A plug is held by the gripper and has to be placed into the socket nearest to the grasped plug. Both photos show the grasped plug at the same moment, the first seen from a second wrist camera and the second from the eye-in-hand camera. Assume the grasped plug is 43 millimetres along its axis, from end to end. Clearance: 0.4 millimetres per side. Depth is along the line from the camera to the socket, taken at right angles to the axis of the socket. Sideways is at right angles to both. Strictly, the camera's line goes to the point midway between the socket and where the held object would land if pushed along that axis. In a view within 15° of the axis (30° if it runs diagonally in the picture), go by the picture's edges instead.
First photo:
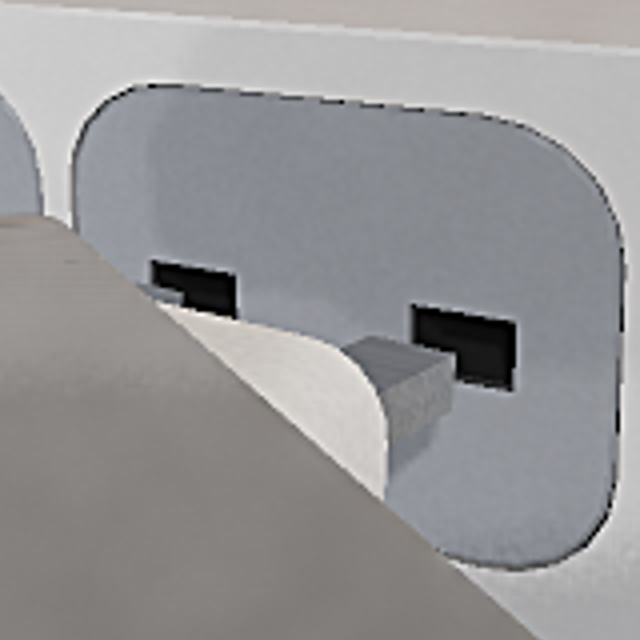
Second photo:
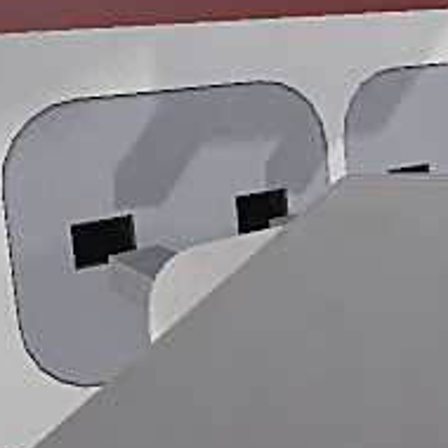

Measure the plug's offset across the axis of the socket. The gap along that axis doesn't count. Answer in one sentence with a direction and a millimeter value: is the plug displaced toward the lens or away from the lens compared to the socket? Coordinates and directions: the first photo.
It is displaced 1.3 mm toward the lens.

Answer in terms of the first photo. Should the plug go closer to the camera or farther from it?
Farther

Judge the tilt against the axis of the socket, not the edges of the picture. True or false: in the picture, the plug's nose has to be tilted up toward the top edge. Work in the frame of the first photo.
True

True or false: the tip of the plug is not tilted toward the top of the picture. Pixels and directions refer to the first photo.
True

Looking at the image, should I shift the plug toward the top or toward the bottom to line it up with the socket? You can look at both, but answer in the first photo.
Shift it toward the bottom of the image.
